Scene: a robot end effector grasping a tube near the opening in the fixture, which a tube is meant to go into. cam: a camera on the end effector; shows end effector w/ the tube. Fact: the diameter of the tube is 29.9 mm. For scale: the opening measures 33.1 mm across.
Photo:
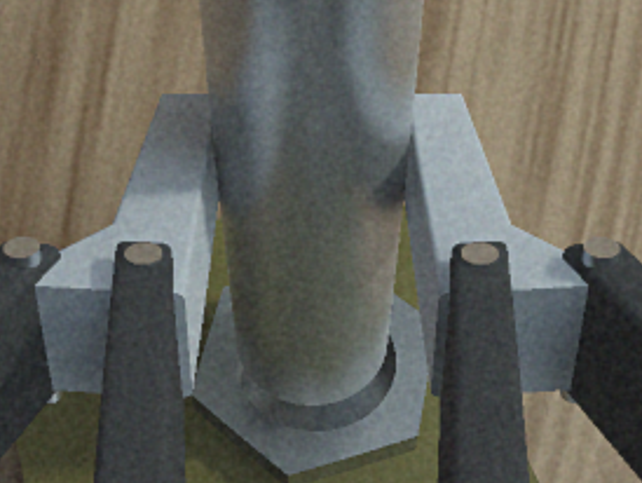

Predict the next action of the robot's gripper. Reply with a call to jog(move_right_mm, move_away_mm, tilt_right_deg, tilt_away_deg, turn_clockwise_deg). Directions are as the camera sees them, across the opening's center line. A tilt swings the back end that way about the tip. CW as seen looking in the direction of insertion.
jog(0.9, 0.5, 0, 0, 0)
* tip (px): [311, 338]
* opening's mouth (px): [316, 359]
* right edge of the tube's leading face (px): [387, 338]
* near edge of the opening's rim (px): [316, 431]
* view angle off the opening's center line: 27°
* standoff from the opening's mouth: 10.3 mm
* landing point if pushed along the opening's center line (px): [311, 361]
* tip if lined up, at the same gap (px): [316, 336]
